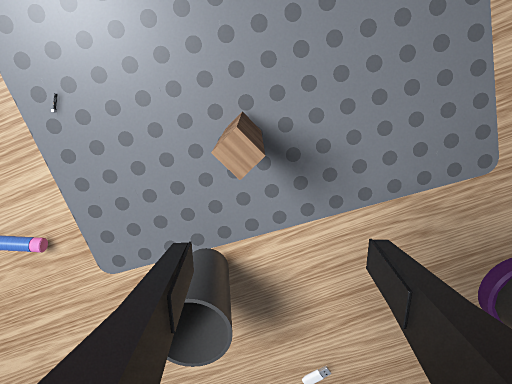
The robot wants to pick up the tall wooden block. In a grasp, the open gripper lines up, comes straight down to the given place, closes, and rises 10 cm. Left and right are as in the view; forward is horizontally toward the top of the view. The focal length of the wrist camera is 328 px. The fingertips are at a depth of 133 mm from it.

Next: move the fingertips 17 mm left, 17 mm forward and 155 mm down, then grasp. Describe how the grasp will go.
It's held firmly, and lifts cleanly.

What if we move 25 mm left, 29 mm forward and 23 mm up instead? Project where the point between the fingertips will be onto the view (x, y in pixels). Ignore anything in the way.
(208, 210)

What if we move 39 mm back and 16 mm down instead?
(275, 310)

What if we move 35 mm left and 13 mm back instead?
(197, 283)

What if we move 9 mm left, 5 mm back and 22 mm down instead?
(256, 241)

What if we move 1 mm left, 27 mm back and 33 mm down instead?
(273, 268)

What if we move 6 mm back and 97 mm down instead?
(269, 192)
